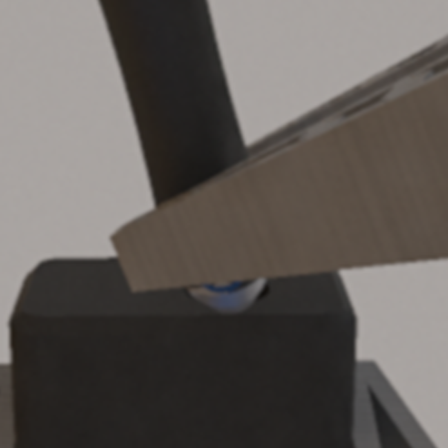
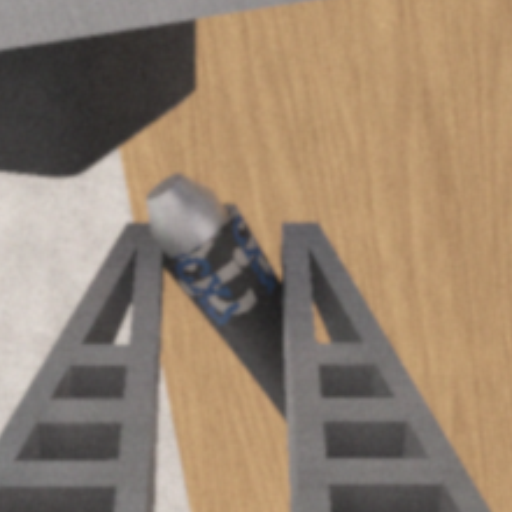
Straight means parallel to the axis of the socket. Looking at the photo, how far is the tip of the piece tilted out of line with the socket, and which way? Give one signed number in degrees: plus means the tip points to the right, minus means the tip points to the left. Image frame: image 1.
9.8°
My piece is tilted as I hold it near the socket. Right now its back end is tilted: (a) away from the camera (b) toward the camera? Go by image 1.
b
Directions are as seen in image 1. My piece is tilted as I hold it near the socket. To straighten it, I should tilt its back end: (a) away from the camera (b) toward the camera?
a
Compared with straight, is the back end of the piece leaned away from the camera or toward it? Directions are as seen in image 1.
Toward the camera
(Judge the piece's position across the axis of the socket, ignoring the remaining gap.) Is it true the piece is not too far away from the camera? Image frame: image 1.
Yes
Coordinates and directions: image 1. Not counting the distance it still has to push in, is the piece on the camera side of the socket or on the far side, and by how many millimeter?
On the camera side, 13.5 mm.
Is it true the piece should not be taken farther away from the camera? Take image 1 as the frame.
No
